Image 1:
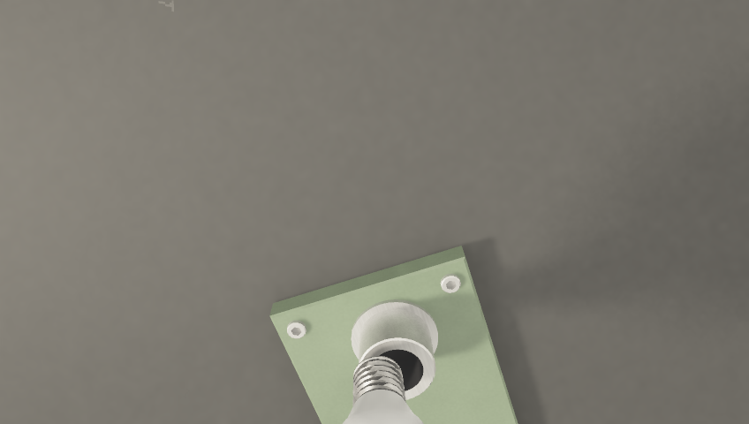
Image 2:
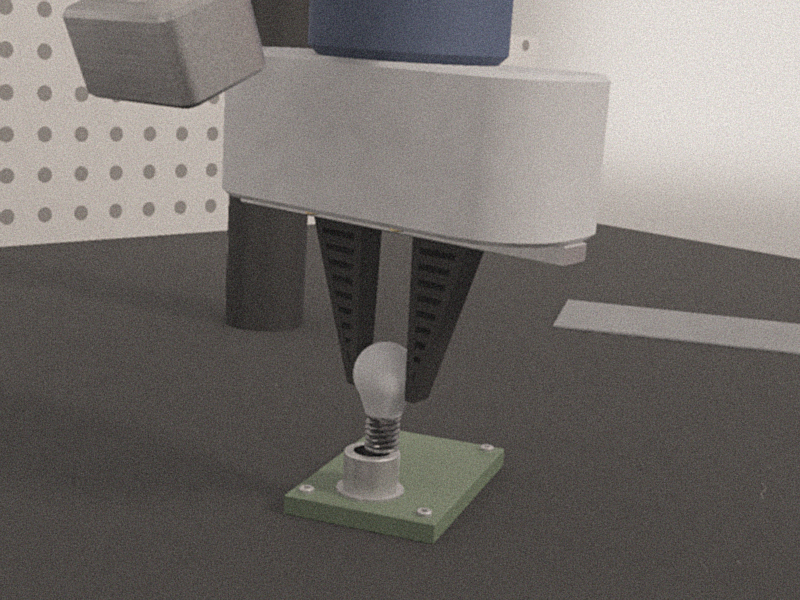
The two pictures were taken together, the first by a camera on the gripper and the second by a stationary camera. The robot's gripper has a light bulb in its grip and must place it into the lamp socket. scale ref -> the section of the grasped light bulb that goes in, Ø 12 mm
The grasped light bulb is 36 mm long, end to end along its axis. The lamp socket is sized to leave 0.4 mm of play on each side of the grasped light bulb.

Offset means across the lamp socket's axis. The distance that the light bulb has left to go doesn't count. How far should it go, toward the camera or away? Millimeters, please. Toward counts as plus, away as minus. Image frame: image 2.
-3.7 mm

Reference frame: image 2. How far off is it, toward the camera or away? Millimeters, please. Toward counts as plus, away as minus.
+3.7 mm

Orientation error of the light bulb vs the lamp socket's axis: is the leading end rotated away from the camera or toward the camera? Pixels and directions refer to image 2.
toward

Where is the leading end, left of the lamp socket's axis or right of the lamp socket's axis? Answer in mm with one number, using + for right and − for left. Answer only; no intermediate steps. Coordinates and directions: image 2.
3.1

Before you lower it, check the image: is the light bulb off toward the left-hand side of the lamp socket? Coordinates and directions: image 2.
No
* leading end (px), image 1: (377, 374)
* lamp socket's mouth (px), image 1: (397, 371)
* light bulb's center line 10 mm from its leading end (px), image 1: (379, 404)
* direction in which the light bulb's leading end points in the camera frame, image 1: [-0.04, -0.42, 0.91]
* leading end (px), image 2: (381, 448)
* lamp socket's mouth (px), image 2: (372, 450)
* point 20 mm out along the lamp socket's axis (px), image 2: (375, 393)
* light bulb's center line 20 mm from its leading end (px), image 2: (384, 389)
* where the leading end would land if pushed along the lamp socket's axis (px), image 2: (381, 454)
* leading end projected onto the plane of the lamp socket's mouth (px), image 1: (377, 368)

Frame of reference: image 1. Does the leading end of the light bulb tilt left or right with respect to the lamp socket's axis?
left

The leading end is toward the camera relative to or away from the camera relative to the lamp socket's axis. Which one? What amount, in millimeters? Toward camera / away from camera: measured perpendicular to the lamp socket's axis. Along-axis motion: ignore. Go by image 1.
1.1 mm toward

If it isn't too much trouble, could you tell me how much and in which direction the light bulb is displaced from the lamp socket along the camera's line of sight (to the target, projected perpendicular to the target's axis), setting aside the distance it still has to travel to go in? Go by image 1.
1.1 mm toward the camera

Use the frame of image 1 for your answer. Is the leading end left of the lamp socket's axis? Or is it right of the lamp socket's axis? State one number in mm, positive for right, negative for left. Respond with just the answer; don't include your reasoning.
-4.7

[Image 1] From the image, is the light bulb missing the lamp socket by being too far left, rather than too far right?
Yes
